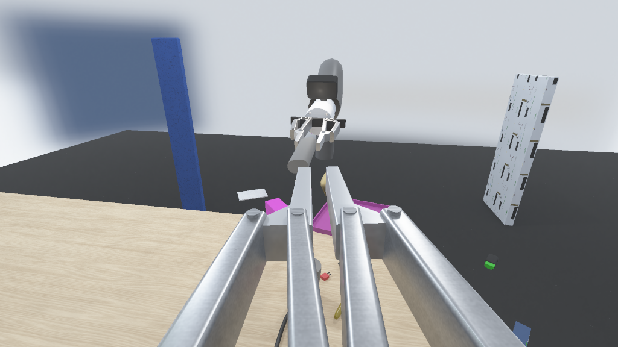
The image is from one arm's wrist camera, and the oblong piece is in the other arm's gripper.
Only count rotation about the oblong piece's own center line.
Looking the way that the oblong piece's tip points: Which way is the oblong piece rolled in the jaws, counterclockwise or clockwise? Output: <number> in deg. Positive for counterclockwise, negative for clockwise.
-11
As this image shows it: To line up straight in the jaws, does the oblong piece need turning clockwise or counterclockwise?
Clockwise
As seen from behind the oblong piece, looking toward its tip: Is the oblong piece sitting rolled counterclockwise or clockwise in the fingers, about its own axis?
Clockwise
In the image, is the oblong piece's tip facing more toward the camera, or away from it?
Toward
